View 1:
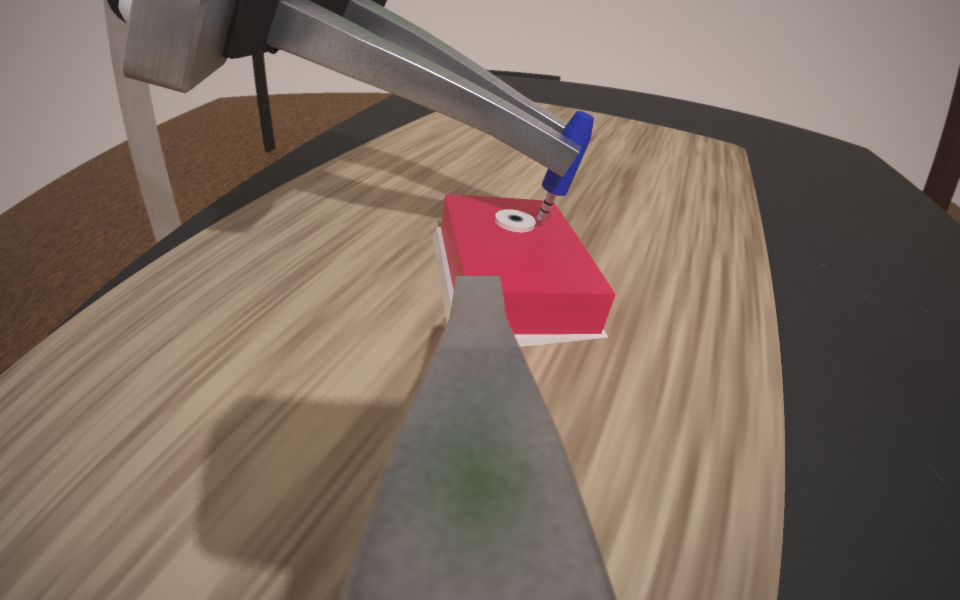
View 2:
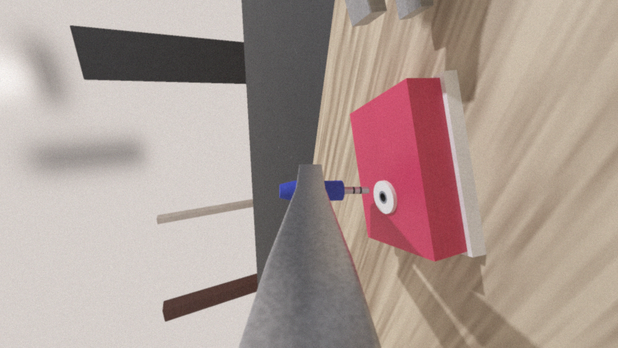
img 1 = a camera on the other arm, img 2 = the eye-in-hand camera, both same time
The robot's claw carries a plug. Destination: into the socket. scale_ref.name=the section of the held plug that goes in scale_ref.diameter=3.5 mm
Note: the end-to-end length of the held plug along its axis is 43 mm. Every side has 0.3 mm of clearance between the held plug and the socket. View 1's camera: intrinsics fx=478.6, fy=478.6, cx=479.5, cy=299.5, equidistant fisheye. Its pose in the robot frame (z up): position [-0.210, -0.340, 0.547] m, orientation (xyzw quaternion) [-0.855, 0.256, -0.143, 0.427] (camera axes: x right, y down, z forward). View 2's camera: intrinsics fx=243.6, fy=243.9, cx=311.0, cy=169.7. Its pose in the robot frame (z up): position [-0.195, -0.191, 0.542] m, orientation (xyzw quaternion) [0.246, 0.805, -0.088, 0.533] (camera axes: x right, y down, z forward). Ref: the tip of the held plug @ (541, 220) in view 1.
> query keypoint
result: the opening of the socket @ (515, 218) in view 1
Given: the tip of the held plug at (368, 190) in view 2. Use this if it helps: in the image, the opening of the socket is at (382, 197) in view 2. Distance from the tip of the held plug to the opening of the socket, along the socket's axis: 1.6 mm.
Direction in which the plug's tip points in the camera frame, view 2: [0.98, 0.00, 0.19]
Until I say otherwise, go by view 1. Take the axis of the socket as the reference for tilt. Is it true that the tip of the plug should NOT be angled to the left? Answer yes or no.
yes
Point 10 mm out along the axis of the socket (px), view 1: (520, 193)
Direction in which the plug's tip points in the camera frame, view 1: [-0.27, 0.71, 0.65]
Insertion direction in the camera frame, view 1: [-0.13, 0.81, 0.57]
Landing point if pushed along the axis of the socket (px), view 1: (540, 223)
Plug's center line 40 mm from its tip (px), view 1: (581, 124)
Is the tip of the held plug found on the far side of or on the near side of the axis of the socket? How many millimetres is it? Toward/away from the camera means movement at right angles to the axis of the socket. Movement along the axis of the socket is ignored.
Near side, 0.4 mm
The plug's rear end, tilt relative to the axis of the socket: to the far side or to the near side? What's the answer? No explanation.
Near side
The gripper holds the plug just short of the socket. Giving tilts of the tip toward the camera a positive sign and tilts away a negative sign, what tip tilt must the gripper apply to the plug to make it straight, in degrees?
+5°
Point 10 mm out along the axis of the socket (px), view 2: (363, 200)
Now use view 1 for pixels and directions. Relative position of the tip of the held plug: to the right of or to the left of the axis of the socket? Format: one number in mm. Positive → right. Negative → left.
9.3
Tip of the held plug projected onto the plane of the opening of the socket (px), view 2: (371, 189)
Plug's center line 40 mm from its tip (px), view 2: (287, 191)
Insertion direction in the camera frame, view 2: [0.94, -0.13, 0.31]
